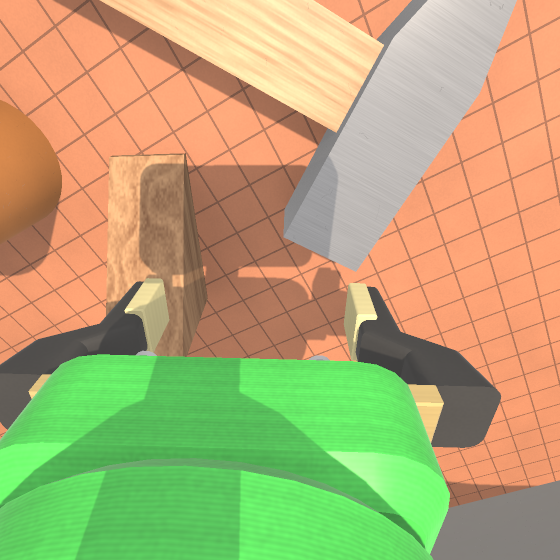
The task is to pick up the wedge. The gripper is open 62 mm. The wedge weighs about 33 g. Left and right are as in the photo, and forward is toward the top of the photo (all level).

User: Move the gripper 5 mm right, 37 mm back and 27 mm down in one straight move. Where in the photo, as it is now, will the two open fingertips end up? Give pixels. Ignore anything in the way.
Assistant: (206, 336) and (342, 340)

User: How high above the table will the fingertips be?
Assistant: 20 mm

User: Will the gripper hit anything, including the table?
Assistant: Yes

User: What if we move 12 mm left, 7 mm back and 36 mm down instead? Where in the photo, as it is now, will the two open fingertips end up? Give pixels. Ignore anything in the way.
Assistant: (165, 269) and (306, 272)

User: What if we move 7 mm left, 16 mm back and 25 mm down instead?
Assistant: (173, 300) and (318, 304)

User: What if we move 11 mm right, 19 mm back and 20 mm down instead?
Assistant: (213, 312) and (362, 316)
